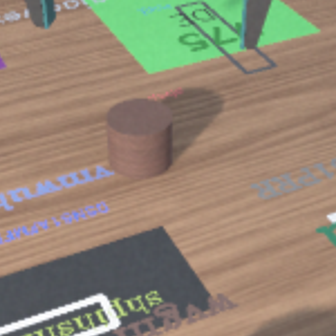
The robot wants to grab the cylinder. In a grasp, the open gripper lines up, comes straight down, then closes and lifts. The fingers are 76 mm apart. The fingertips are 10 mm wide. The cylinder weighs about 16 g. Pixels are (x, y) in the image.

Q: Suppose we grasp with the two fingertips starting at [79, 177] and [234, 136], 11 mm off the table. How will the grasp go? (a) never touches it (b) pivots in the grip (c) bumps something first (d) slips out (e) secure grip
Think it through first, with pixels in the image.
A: Way in: clear.
The fingers overlap it by 13 mm from their tips.
They meet a corner or a slope.
That's too steep for friction to hold.
Answer: d
